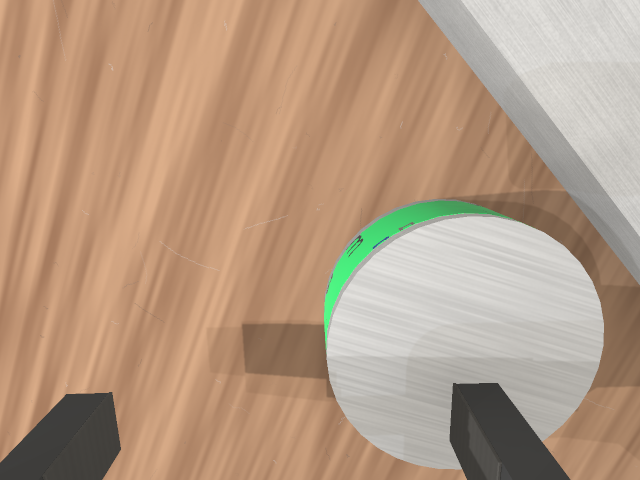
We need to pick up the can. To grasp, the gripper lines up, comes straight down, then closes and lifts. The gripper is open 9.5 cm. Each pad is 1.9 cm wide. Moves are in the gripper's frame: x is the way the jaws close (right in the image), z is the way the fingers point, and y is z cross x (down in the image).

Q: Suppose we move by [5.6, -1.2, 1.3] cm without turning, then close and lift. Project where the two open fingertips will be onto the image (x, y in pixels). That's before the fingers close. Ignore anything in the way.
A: [314, 353] and [619, 345]

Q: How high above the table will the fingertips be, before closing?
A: 3.4 cm

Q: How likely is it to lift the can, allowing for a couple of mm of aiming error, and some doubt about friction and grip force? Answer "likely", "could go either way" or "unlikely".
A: could go either way

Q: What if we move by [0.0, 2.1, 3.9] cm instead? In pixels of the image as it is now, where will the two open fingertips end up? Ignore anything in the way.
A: [170, 401] and [415, 394]

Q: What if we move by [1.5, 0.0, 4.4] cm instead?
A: [208, 344] and [452, 338]
